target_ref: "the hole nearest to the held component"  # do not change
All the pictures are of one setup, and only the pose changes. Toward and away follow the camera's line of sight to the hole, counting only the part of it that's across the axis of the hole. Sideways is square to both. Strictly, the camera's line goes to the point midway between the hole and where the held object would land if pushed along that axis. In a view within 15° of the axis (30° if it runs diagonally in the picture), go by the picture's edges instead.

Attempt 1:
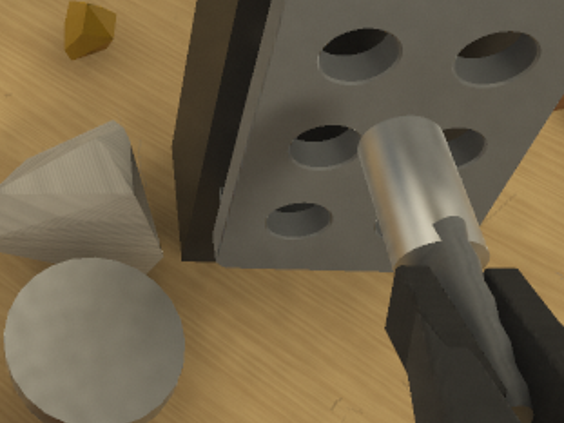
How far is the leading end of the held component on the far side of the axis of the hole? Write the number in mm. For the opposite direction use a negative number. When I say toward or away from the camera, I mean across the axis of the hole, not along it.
1
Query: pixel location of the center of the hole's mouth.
x=359, y=57
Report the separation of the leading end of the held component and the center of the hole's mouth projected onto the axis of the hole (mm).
20 mm

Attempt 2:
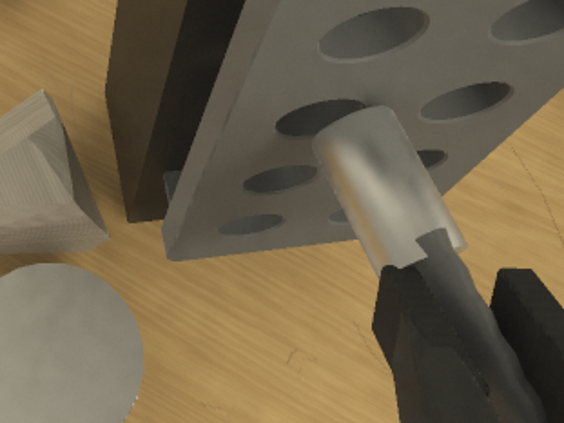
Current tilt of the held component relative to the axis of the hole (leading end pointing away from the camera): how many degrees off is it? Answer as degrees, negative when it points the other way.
-5
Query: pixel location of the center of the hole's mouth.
x=319, y=120
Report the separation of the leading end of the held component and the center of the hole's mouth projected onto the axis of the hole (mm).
2 mm

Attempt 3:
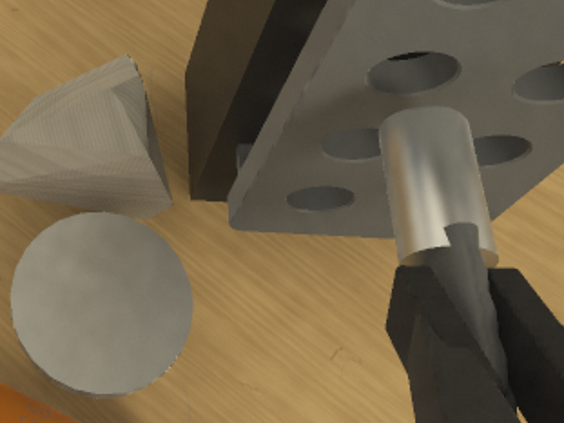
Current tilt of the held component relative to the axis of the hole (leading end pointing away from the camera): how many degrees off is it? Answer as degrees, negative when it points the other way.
3
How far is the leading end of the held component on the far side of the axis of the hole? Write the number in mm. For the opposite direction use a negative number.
3
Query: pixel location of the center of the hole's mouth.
x=412, y=75
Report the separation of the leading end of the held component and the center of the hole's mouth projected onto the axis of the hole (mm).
9 mm
